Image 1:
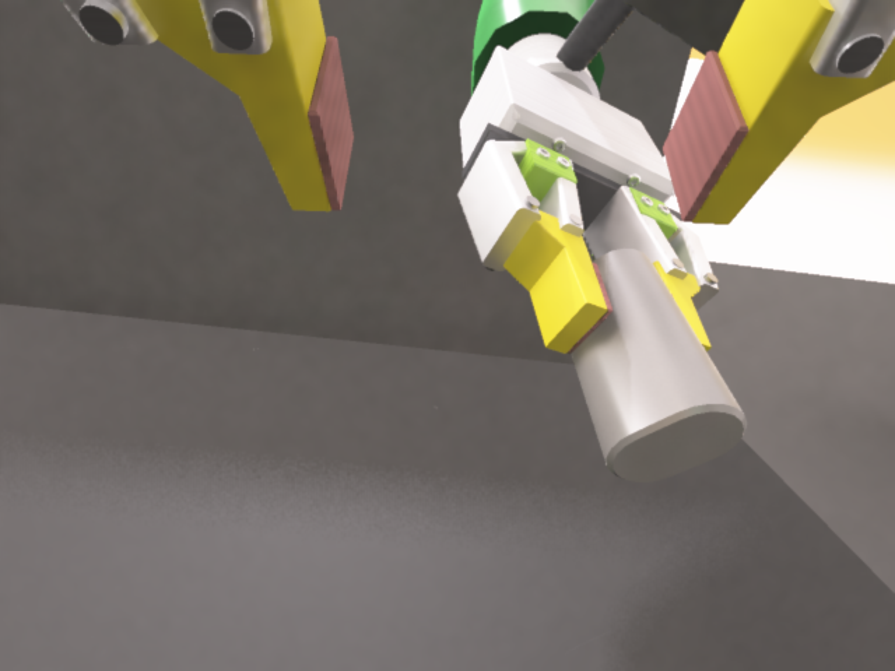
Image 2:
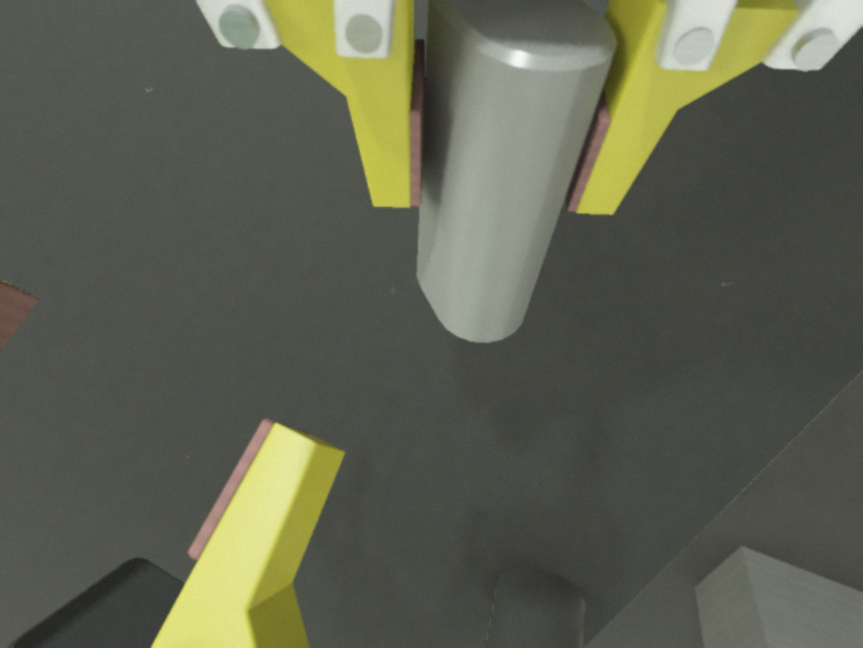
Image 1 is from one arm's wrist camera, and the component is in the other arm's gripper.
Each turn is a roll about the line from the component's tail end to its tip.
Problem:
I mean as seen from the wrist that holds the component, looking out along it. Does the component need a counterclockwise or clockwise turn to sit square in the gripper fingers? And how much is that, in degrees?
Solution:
clockwise, 25.5°
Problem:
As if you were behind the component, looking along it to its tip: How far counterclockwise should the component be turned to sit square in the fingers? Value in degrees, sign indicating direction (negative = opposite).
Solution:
-25.5
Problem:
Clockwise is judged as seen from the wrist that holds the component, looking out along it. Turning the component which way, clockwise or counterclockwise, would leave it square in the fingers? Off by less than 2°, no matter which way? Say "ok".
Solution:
clockwise
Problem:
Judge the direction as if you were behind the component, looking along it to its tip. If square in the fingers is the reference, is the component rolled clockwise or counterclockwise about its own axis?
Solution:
counterclockwise
